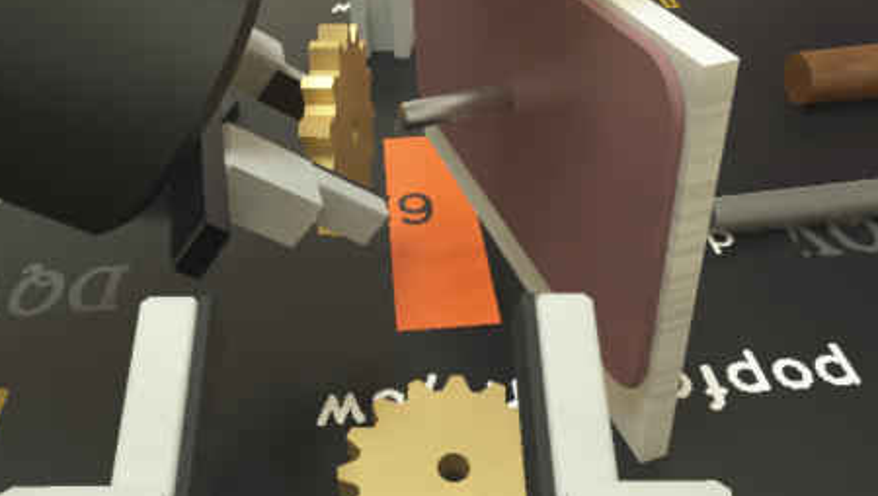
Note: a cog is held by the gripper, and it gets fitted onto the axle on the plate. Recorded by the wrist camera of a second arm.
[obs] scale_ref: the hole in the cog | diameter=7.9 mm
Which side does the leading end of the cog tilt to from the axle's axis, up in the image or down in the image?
down
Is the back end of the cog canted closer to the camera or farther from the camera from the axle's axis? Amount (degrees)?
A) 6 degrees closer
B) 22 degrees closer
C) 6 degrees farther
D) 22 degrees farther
D
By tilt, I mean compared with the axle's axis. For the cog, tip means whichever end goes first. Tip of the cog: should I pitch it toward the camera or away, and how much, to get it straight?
Away, 22°
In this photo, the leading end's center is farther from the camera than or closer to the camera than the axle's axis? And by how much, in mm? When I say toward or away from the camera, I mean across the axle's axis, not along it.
Hard to tell from this view: somewhere between 11.0 mm closer and 2.0 mm closer. A closer look or another angle would help.
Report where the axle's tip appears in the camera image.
(403, 117)
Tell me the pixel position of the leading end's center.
(354, 130)
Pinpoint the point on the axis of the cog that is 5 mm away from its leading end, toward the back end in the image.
(336, 130)
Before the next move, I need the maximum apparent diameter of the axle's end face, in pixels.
28
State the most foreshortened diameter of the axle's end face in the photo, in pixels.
7
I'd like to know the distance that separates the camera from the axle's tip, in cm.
22.2 cm
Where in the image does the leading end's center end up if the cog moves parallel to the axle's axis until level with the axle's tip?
(408, 119)
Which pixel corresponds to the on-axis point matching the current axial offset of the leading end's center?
(351, 128)
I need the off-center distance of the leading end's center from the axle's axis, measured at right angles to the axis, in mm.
4.8
